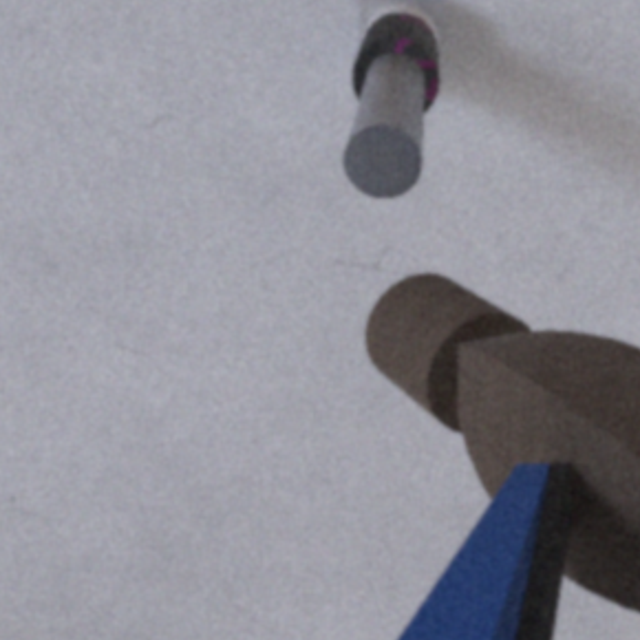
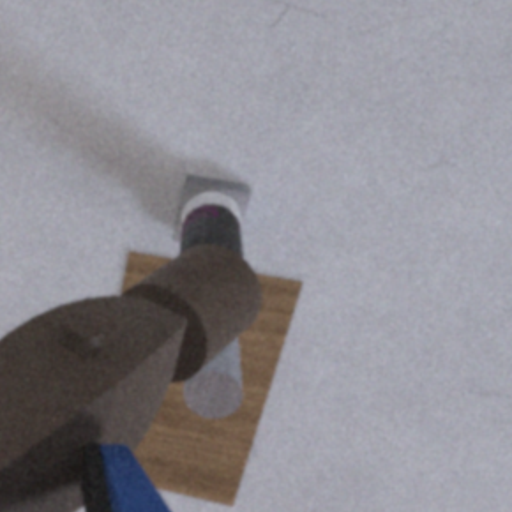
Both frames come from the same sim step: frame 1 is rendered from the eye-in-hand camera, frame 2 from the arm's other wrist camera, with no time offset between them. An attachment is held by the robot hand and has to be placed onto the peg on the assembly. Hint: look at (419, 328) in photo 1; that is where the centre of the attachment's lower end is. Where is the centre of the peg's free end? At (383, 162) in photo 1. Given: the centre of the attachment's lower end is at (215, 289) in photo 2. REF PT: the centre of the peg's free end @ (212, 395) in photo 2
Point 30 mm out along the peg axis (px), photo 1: (371, 236)
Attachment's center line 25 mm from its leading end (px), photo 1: (505, 388)
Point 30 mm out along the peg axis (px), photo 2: (213, 495)
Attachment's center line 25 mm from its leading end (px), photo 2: (140, 347)
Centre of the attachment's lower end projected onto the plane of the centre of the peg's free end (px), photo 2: (214, 279)
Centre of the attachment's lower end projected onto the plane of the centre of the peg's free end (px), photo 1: (419, 315)
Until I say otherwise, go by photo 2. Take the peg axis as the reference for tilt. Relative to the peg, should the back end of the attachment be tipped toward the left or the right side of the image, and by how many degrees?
Toward the right side, 27 degrees
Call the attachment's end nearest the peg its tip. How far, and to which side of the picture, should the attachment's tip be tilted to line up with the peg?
27° to the left
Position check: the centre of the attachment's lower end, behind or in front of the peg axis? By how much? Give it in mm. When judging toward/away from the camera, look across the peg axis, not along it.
In front, 24.4 mm
